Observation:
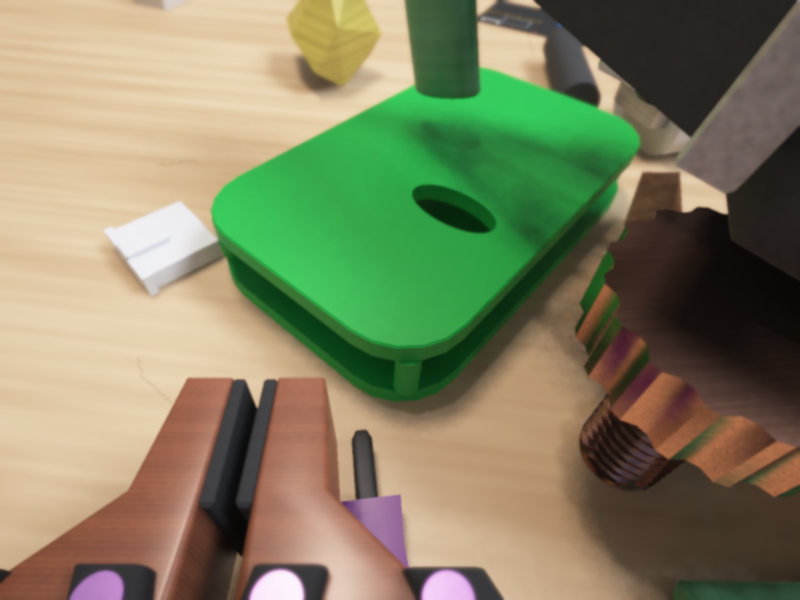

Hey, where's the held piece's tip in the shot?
(447, 93)
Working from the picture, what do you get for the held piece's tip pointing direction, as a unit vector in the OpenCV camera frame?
[0.16, 0.75, 0.64]
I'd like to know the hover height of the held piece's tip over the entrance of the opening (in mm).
10.6
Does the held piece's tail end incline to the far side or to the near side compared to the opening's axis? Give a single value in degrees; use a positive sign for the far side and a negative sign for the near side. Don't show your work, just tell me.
+8
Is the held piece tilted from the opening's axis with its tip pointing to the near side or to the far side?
Near side
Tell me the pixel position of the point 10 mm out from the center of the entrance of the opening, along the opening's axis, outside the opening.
(458, 170)
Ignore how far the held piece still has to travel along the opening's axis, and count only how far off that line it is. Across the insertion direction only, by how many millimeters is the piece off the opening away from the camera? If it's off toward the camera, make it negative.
+33.1 mm
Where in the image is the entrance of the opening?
(453, 207)
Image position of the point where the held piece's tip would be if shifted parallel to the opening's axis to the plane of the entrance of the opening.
(442, 130)
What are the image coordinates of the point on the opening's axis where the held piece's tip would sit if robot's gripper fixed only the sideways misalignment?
(459, 168)
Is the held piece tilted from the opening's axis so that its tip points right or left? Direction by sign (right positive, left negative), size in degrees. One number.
+12
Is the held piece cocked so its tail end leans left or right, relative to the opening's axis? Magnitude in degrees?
12 degrees left
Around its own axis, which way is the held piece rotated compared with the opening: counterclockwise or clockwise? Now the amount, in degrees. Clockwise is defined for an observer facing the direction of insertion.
0 degrees
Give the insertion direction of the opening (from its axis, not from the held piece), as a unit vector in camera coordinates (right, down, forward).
[-0.03, 0.65, 0.76]
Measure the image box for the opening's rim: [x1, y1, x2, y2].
[412, 184, 495, 233]
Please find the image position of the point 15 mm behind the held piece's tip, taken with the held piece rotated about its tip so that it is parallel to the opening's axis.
(454, 30)
